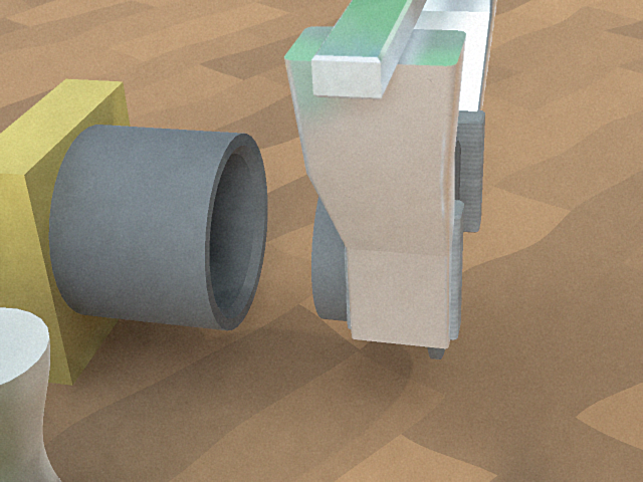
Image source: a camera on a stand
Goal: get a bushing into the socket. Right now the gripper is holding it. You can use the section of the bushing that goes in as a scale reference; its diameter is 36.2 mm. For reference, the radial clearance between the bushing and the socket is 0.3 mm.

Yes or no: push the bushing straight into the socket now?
Yes. It's lined up and straight, so push it straight in.
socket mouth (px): x=239, y=232
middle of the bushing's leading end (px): x=330, y=240
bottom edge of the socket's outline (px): x=232, y=309
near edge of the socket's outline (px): x=213, y=230
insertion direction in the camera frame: [-0.97, -0.08, 0.23]
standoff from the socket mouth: 22 mm
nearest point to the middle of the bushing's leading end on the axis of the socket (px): x=330, y=239
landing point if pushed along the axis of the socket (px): x=239, y=232
